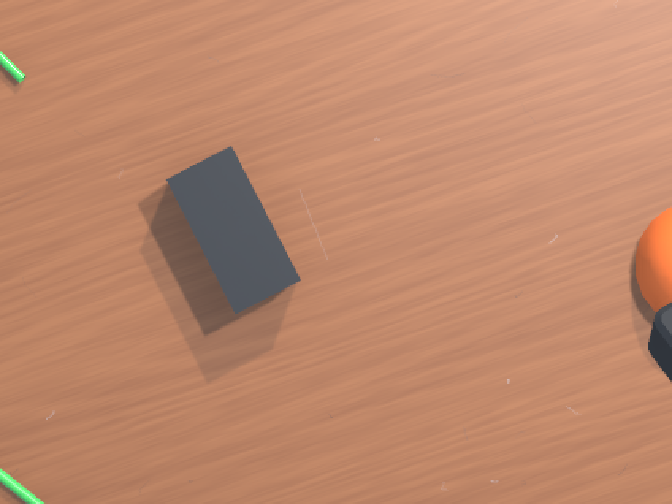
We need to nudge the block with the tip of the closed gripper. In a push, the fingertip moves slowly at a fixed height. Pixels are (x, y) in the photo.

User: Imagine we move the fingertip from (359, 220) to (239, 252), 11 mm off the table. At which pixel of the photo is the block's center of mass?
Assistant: (233, 229)

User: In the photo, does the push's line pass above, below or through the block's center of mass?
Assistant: Below it

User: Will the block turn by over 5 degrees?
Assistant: Yes.
